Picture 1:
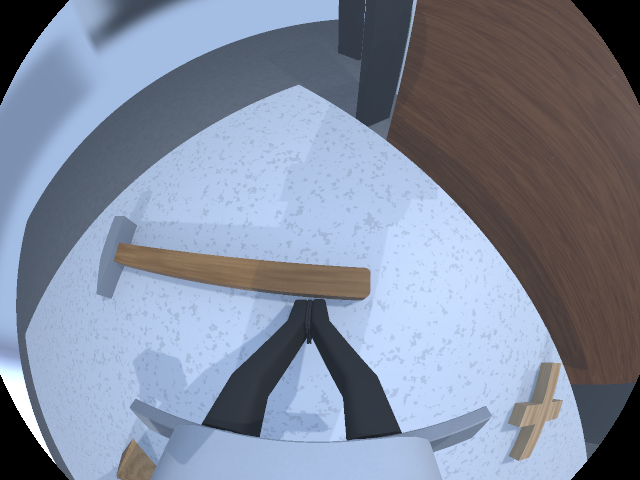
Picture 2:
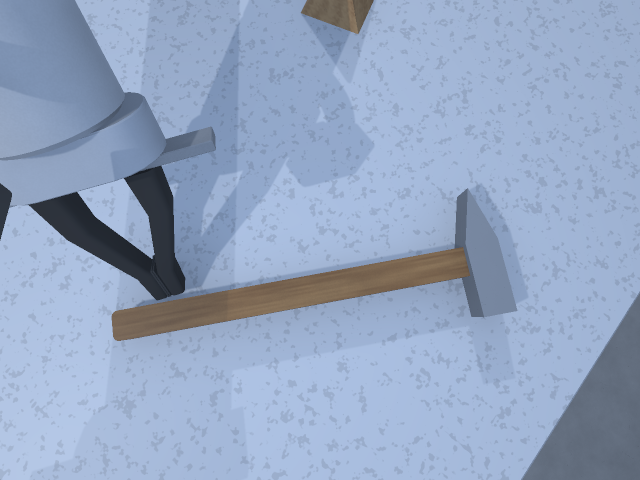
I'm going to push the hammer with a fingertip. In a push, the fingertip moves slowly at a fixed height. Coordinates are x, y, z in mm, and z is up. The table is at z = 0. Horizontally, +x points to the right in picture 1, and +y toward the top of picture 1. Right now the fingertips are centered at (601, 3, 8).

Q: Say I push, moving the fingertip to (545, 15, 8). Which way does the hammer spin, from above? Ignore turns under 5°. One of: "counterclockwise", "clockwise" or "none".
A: none

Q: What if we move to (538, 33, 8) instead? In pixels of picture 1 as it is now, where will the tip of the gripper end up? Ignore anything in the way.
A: (227, 265)
